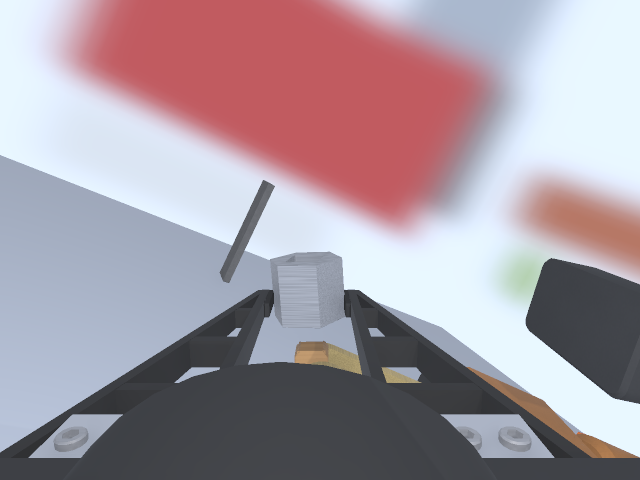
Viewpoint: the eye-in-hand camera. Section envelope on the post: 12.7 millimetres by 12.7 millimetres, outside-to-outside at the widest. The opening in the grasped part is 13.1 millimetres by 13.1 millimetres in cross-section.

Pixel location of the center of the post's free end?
(311, 346)
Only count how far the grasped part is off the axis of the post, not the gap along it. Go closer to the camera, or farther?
Closer.
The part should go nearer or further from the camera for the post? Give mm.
Nearer, 9.1 mm.
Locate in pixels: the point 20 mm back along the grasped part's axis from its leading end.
(306, 268)
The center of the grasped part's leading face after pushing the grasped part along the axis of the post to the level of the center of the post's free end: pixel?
(310, 337)
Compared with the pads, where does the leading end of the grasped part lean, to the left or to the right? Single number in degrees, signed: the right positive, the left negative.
4
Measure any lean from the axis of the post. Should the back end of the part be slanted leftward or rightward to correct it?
It should be slanted rightward.
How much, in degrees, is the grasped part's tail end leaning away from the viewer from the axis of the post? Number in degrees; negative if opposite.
0
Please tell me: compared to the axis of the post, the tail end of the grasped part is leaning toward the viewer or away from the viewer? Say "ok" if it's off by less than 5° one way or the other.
ok
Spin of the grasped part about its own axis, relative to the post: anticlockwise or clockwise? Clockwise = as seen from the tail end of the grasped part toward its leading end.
clockwise
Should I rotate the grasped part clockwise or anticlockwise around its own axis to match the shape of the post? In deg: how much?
anticlockwise, 12°
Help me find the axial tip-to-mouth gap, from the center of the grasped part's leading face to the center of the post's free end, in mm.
8.7 mm
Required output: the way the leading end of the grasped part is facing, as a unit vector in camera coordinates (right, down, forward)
[0.07, 0.98, 0.16]
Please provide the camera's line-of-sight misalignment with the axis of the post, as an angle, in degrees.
67°
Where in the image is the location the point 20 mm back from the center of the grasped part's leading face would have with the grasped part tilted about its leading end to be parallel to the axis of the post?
(308, 268)
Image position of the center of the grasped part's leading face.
(309, 316)
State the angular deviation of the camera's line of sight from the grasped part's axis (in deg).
71°
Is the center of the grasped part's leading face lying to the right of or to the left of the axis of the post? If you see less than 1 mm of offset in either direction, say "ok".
ok
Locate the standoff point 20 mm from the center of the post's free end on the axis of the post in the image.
(310, 295)
